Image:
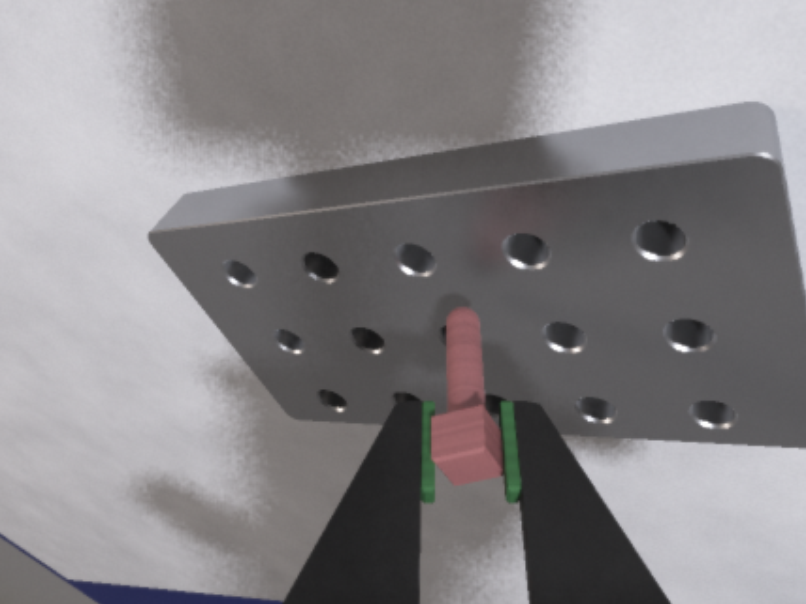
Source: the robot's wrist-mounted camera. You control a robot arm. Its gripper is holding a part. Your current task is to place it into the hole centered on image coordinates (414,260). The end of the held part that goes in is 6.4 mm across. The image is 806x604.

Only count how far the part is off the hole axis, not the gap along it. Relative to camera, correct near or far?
Near

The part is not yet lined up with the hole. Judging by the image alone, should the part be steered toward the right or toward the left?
Toward the left

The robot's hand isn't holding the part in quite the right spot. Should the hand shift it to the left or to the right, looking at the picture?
It should shift it to the left.

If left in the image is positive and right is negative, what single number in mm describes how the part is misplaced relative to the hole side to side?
-12 mm

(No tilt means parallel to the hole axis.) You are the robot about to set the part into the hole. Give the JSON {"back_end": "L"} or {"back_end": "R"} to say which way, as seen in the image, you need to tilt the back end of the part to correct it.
{"back_end": "L"}

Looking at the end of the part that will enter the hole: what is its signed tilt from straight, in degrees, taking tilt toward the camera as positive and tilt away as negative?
-5.4°

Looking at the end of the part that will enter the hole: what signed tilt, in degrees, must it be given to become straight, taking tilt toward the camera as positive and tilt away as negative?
5.4°

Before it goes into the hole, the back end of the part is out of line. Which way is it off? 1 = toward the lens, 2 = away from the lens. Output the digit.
1
